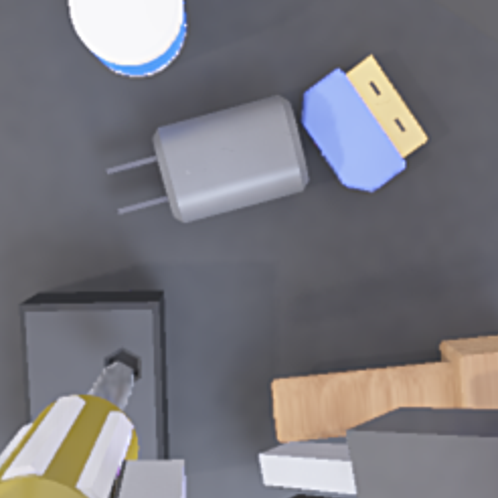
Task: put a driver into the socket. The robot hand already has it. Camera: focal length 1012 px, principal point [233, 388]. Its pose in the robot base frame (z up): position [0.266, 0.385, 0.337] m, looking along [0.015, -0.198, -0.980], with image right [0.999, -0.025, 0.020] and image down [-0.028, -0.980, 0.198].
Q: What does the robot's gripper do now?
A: It's lined up and straight, so slide it straight in.
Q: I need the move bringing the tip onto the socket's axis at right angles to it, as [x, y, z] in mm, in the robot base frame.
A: [0.0, 0.0, 0.0]
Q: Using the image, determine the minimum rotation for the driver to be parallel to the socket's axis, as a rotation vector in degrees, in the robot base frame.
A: [0, 0, 0]
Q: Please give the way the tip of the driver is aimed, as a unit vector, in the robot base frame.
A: [0.00, 0.00, -1.00]
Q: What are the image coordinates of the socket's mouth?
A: [123, 367]
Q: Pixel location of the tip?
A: [118, 377]
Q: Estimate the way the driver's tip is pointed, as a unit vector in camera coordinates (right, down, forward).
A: [-0.02, -0.20, 0.98]
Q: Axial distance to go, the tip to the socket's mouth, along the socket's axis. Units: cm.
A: Can't tell exactly when looking along the axis: roughly 0.00 to 2.40 cm. A look from the side would help.
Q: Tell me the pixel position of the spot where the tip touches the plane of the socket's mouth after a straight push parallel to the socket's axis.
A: [123, 367]
